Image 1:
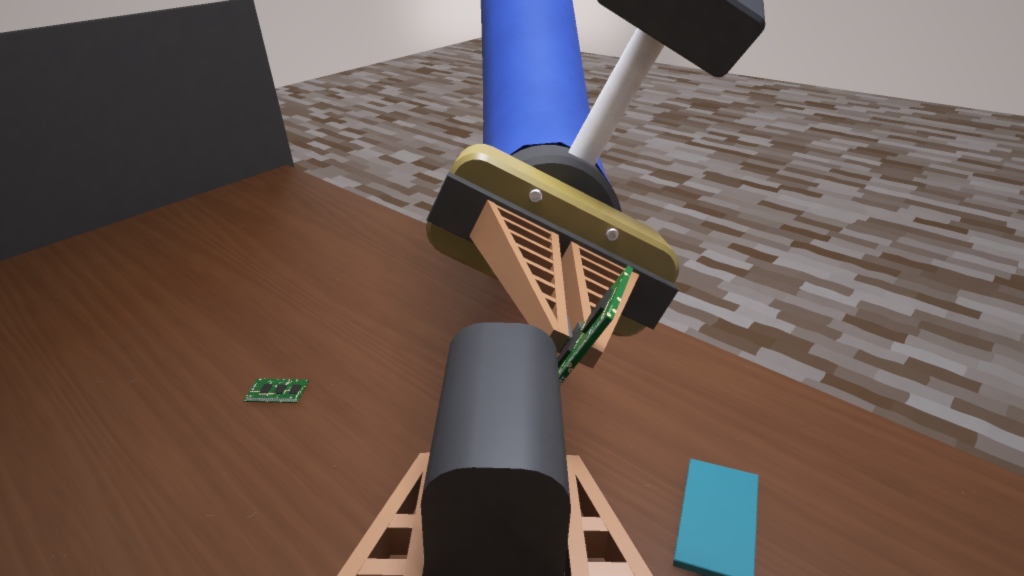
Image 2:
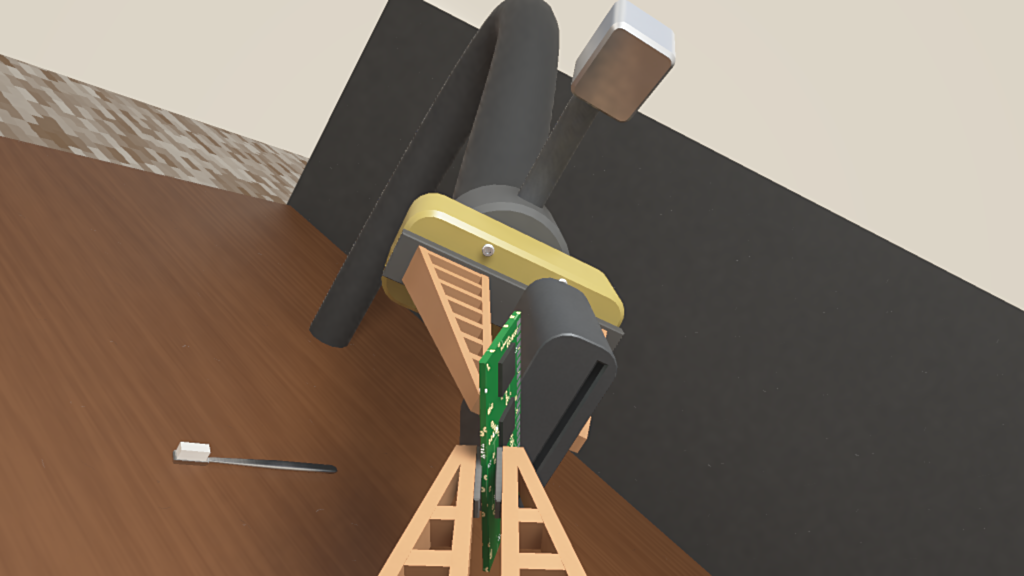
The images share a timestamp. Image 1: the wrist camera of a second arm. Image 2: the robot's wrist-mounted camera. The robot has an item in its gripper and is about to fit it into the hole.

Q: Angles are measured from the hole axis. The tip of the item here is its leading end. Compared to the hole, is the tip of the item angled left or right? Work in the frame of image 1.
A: Left.
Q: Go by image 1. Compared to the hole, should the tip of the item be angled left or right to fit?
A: Right.
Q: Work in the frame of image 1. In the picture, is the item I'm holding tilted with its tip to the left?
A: Yes
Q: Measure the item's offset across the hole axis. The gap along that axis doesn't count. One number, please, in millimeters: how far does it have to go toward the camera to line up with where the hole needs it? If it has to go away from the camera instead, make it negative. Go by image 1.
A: -7.8 mm
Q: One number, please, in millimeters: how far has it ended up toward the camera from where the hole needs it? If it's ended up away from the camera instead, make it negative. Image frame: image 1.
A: +7.8 mm
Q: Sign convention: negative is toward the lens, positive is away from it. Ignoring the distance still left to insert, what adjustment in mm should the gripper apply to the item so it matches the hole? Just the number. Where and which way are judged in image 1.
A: 7.8
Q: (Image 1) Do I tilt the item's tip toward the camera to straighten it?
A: No.
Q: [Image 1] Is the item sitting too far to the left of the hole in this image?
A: No
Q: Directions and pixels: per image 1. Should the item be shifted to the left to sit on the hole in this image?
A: Yes
